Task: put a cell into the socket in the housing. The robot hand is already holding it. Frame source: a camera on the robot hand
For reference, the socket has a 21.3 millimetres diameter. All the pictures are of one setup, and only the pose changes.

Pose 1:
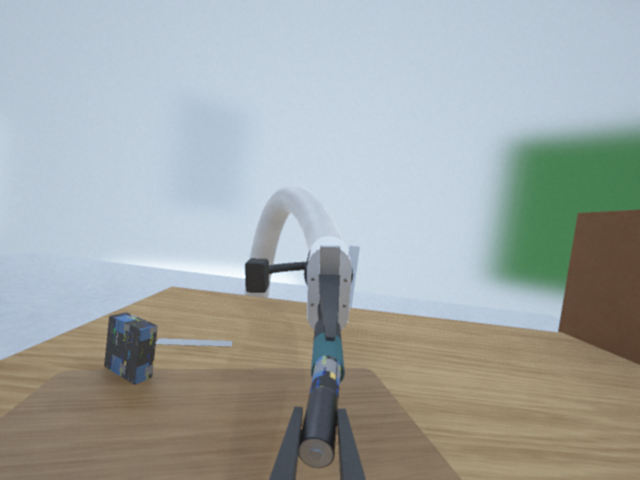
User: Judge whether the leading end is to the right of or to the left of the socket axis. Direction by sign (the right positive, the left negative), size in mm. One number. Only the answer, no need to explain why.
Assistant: 0
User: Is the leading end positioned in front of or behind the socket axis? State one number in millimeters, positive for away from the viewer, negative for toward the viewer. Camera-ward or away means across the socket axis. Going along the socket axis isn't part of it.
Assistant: -6
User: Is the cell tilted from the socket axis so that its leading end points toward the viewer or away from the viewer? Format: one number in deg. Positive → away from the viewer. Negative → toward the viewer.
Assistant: 0

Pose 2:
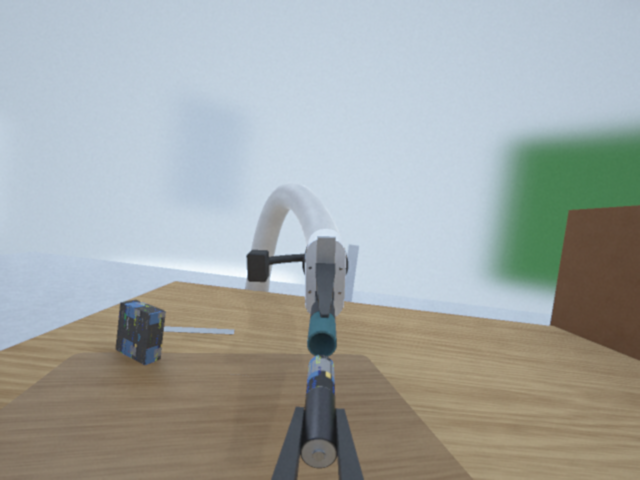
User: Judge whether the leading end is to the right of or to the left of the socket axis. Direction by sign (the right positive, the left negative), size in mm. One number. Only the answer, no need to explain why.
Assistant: 0
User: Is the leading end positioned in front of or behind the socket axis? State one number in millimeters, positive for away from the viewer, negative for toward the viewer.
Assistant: 0
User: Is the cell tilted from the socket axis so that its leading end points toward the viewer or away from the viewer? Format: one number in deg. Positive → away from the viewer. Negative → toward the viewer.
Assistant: 0

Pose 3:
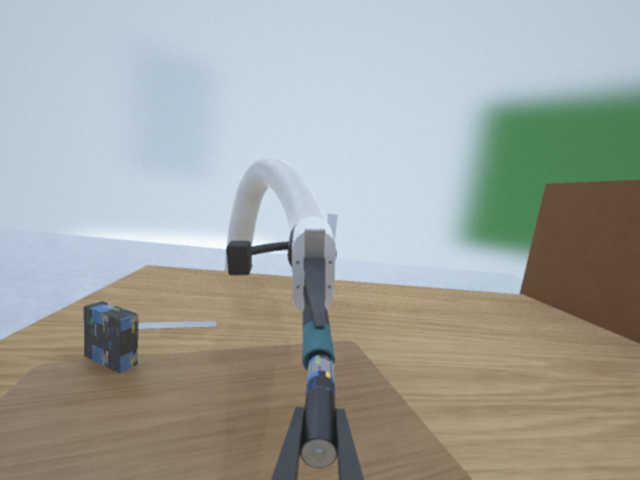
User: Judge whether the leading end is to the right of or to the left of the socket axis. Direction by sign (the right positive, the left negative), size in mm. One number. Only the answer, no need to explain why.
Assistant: +2
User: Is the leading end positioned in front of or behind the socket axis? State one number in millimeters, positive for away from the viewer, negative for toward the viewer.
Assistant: -3
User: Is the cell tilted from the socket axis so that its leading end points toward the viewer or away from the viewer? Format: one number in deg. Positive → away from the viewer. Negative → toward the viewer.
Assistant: +7

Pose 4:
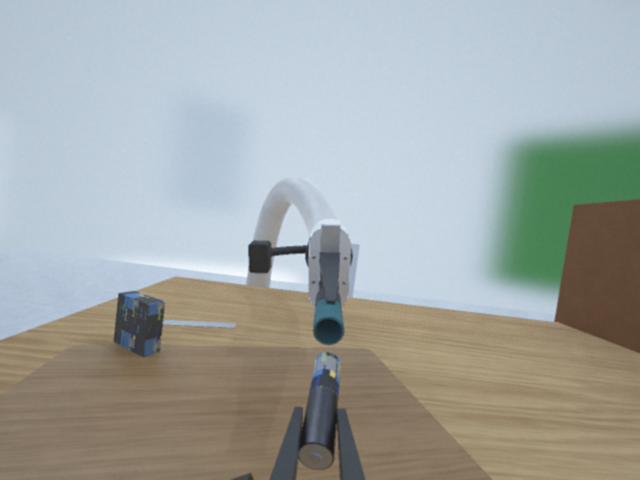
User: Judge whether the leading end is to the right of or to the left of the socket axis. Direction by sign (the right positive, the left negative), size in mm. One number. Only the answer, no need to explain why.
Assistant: -1
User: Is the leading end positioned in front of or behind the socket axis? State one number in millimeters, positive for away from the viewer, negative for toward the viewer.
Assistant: +13
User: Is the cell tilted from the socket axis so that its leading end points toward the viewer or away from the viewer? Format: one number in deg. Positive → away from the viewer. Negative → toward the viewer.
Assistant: -5

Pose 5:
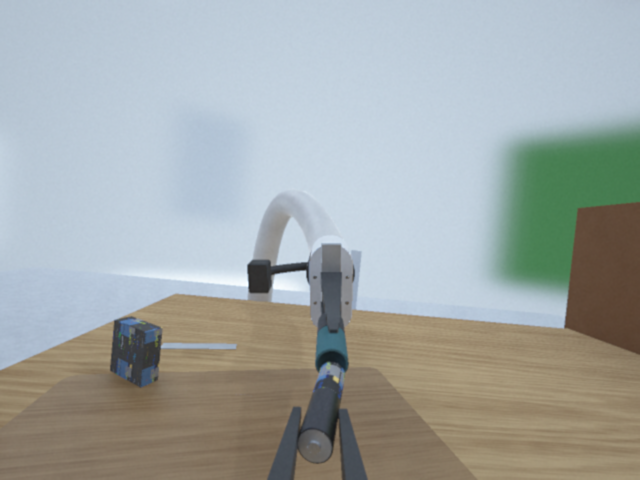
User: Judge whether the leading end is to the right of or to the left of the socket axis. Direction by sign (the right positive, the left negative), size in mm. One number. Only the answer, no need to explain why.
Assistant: 0
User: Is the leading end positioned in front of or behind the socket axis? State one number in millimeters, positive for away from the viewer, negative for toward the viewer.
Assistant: +5
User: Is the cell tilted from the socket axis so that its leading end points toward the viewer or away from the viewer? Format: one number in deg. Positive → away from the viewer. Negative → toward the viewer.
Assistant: +7

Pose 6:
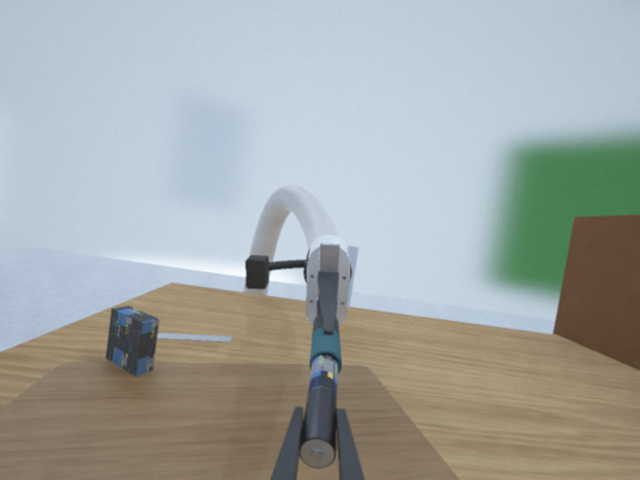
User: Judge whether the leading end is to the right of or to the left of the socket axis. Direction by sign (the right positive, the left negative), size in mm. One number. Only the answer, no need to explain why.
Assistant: -1
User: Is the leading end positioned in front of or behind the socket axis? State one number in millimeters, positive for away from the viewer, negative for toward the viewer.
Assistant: -5
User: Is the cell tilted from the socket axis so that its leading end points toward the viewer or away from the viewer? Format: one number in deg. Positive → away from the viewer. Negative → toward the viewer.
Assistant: 0

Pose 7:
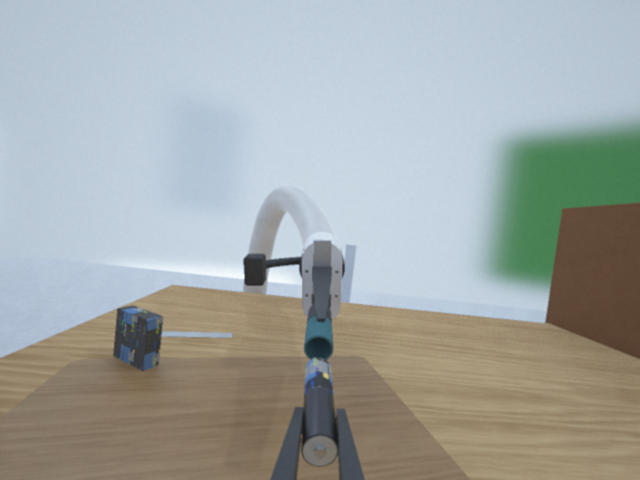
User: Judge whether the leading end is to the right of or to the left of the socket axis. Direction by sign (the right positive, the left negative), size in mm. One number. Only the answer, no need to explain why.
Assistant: 0
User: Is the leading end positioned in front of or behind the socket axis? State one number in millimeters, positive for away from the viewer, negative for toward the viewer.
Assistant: -3
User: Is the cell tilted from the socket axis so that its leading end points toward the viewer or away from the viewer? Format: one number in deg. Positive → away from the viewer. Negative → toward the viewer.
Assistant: +3

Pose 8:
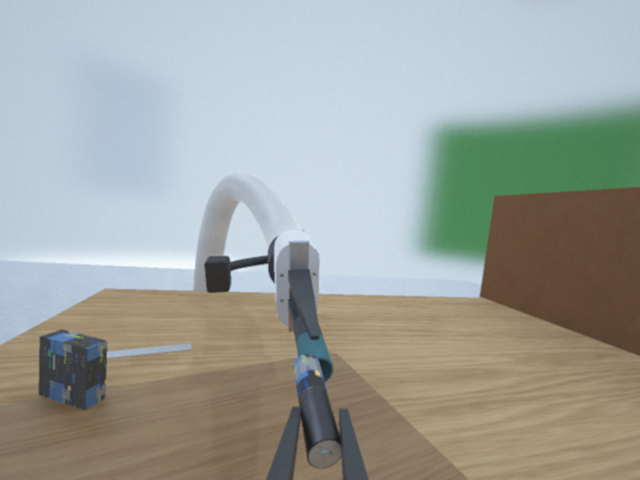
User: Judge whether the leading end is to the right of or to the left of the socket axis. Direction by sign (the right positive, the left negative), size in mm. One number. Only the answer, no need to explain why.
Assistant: -7
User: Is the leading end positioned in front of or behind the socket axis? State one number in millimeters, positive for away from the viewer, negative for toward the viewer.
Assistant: -13
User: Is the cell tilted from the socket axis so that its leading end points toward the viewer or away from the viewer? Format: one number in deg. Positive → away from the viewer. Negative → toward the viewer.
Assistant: +1
